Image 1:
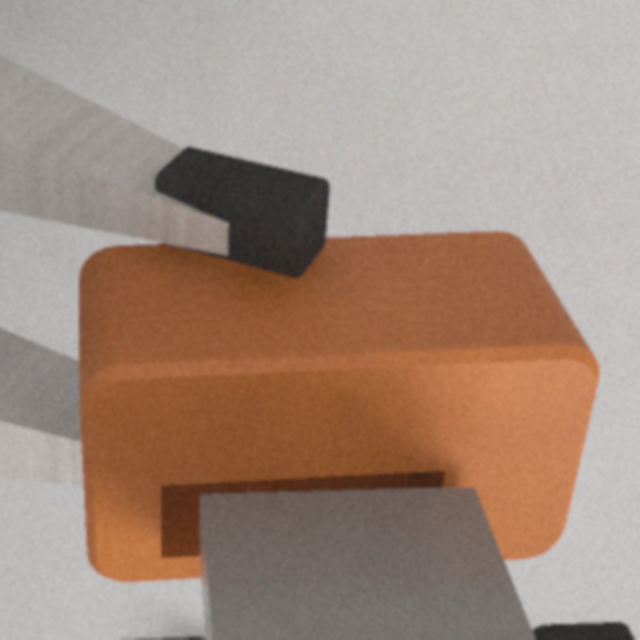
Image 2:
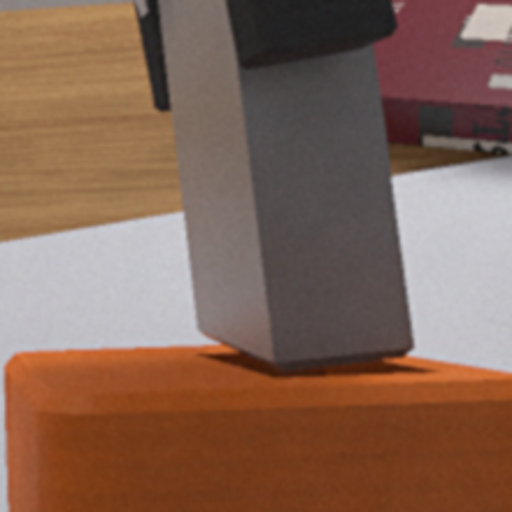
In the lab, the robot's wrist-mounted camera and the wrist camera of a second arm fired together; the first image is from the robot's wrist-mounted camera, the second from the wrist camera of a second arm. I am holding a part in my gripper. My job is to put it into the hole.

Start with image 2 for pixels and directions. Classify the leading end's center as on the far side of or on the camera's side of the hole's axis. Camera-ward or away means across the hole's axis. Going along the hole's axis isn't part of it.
far side

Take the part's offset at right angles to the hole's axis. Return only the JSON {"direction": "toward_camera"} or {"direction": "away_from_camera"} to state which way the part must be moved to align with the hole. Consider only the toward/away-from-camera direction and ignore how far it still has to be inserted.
{"direction": "toward_camera"}

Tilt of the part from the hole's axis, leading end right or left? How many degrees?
right, 3°

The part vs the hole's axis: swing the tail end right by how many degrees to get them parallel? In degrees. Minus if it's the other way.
3

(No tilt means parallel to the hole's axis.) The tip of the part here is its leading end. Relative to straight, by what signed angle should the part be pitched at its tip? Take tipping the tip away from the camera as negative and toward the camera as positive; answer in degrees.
+3°

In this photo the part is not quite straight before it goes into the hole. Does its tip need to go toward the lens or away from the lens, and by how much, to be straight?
Toward the lens, 3°

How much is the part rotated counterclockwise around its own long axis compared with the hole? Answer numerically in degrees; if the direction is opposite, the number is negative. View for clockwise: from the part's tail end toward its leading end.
0

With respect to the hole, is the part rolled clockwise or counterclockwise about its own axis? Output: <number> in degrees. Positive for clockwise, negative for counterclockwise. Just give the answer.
0
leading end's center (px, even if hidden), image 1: (334, 521)
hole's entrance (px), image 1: (301, 514)
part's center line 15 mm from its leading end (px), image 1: (357, 619)
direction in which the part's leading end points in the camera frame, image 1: [-0.04, -0.44, 0.90]
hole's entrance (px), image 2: (302, 361)
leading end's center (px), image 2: (293, 346)
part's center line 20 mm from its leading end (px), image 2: (262, 97)
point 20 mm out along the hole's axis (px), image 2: (285, 104)
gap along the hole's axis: 1 mm
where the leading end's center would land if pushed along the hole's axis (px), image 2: (294, 359)
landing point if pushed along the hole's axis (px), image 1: (333, 514)
